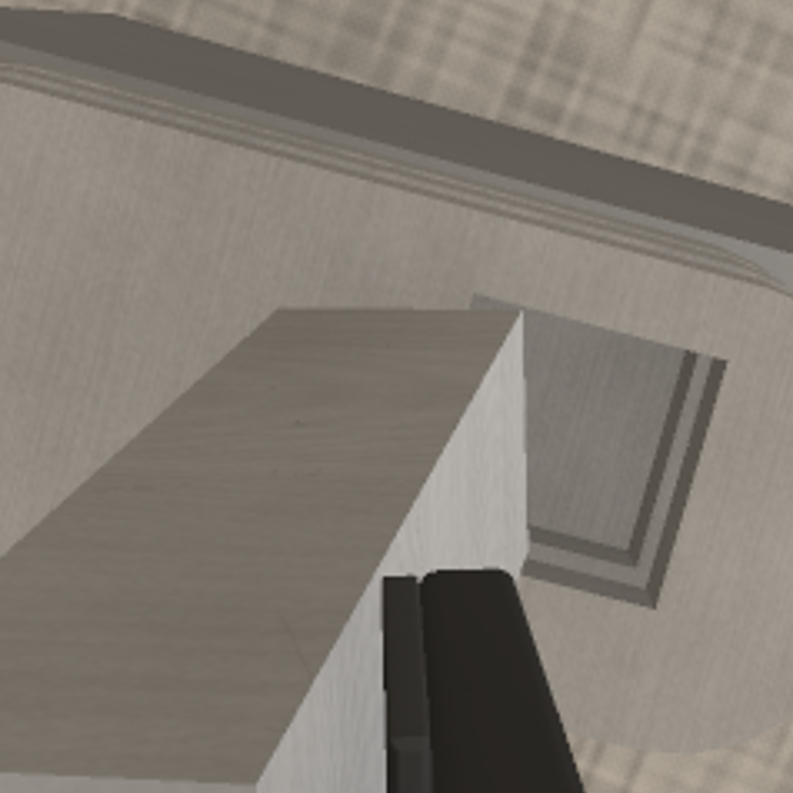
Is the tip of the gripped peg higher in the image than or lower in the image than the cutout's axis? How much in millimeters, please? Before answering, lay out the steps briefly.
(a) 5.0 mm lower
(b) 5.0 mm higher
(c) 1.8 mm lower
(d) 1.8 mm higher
Tip at (402, 429), cutout at (565, 452)
Gap along the axis ≈ 10.6 mm
Pushed straight in, it lands at (400, 405)
Its miss has a component of 49.2 px up in the image
Scale that way ≈ 9.84 px/mm
Offset = 49.2 / 9.84 = 5.0 mm
=> b
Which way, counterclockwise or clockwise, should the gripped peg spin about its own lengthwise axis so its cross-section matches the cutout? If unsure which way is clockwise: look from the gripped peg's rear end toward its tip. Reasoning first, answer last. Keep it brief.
Across its tip, its midline runs from (282, 427) to (525, 431)
Matched to the cutout, that would run from (286, 393) to (520, 466)
So it's rolled about 17° counterclockwise
=> Clockwise
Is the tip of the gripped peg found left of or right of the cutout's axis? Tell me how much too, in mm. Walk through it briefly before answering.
Tip at (402, 429), cutout at (565, 452)
Gap along the axis ≈ 10.6 mm
Pushed straight in, it lands at (400, 405)
Its miss has a component of 165.2 px left
Scale that way ≈ 10.0 px/mm
Offset = 165.2 / 10.0 = 16.5 mm
=> Left, 16.5 mm
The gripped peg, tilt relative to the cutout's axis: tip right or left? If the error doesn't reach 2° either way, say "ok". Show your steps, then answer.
Tip at (402, 429)
50 mm back along its center line: (278, 620)
If it were straight, that would be at (420, 592)
The difference has a component of 142.2 px left
At about 14.24 px/mm, that's 142.2 / 14.24 = 10.0 mm
Its rear end leans asin(10.0 / 50) = 12° that way, so its tip points right
=> Right
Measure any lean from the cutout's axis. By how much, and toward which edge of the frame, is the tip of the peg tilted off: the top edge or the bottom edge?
3° toward the top edge
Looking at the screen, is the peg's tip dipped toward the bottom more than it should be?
No
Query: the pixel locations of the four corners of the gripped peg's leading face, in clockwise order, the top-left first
(278, 308), (522, 309), (527, 551), (287, 544)
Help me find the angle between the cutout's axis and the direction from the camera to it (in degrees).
15°
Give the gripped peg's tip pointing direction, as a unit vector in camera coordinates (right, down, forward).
[0.16, -0.15, 0.98]
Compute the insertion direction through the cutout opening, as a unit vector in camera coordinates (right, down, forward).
[-0.04, -0.10, 0.99]
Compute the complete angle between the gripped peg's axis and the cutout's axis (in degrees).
12°
